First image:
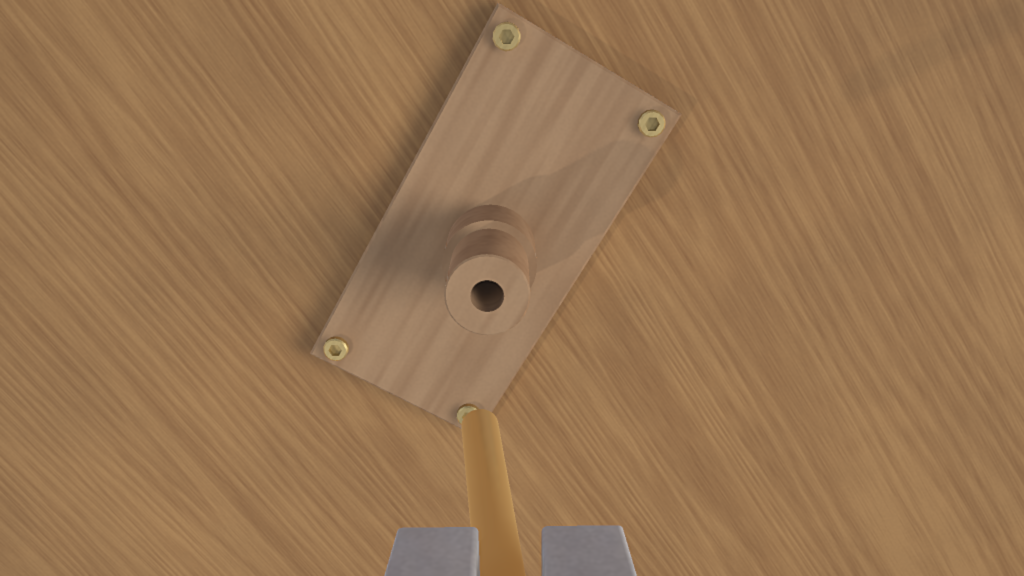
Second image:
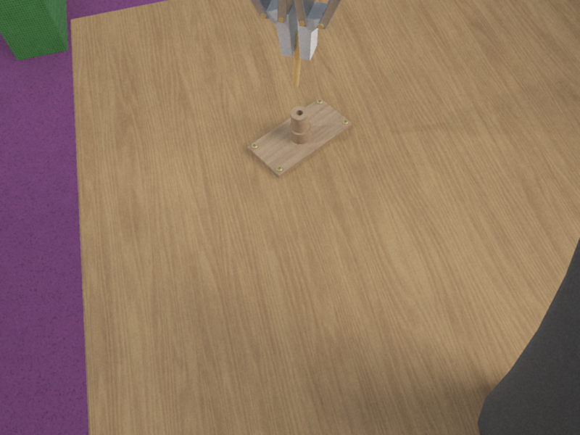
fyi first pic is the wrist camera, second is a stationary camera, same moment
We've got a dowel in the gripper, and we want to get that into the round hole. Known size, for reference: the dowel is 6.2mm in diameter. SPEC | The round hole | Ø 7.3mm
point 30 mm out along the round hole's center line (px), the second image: (298, 90)
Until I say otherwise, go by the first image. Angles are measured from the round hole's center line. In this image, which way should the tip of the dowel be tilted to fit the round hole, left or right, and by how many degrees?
Right, 6 degrees
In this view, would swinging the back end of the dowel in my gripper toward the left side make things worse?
No
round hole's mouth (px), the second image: (299, 112)
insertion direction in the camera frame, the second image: [0.05, 0.53, 0.85]
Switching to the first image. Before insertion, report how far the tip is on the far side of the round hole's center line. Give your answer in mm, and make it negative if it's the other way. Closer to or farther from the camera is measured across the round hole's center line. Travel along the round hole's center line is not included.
7
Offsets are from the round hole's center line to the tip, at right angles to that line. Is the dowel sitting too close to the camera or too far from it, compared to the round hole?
Too far
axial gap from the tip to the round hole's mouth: 44 mm
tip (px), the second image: (295, 84)
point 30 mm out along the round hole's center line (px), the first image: (482, 354)
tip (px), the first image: (479, 425)
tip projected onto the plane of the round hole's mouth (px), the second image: (297, 117)
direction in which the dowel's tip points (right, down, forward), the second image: [-0.05, 0.51, 0.86]
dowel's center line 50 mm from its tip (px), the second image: (298, 42)
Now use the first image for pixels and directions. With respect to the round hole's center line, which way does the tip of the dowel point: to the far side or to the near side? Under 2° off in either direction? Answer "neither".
neither
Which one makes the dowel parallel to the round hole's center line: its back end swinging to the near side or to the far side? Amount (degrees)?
far side, 1°
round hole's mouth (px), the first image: (487, 296)
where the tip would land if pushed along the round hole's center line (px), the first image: (486, 324)
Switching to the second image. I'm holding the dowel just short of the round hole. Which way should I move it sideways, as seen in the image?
Right.
